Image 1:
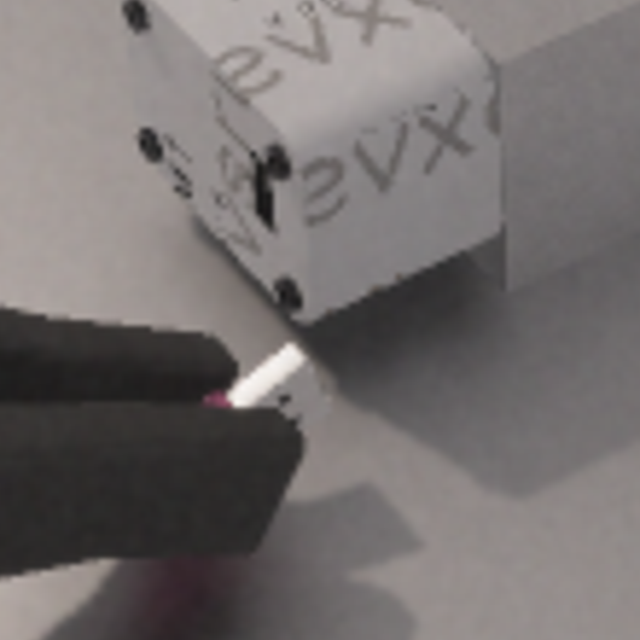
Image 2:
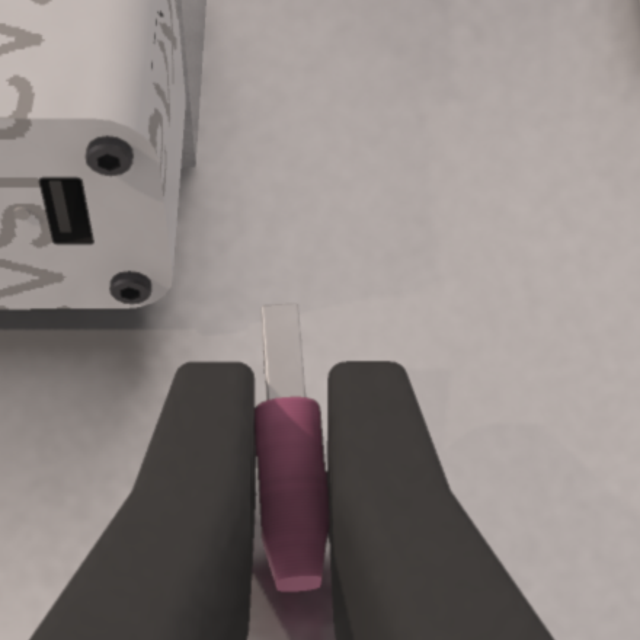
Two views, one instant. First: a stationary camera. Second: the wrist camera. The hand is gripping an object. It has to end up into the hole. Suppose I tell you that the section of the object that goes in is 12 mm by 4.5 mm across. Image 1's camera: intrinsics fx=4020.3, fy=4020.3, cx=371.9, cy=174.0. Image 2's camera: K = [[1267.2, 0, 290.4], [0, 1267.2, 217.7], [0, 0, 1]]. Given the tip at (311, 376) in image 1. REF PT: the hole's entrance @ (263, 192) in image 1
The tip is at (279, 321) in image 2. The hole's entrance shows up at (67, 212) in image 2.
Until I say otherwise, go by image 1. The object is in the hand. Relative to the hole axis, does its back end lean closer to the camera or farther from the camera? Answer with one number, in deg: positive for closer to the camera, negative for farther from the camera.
-8
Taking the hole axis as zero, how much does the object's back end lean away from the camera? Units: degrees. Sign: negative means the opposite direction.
8
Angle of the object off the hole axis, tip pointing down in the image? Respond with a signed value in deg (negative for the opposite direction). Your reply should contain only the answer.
-13
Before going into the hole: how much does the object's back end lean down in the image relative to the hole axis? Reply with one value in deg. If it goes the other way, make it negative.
13
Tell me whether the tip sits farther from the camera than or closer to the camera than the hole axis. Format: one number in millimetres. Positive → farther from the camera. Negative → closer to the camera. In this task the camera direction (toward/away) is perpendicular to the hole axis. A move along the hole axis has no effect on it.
-9.9
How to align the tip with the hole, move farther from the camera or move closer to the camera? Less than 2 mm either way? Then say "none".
Farther
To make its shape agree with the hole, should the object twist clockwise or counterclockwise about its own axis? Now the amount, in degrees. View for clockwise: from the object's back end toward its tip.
0°
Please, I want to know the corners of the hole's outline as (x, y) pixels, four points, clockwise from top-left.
(251, 148), (270, 169), (276, 236), (256, 216)
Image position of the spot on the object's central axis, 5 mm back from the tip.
(283, 398)
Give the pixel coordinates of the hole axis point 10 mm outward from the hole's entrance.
(202, 220)
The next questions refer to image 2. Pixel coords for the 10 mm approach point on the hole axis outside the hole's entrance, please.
(57, 277)
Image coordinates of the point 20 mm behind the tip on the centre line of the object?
(291, 481)
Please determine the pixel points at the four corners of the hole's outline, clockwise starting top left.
(37, 176), (82, 176), (95, 245), (53, 245)
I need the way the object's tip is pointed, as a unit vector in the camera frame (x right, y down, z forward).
[-0.07, -0.90, 0.42]
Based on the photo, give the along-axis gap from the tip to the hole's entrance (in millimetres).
8.5
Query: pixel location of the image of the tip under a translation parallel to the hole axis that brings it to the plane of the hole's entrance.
(279, 266)
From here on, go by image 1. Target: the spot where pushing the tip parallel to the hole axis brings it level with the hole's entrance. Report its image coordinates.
(364, 351)
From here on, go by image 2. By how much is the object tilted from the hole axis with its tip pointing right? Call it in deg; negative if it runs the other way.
-6
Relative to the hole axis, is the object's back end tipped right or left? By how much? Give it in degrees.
6° right
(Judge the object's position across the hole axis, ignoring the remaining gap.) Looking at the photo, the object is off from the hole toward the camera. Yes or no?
No
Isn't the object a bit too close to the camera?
No
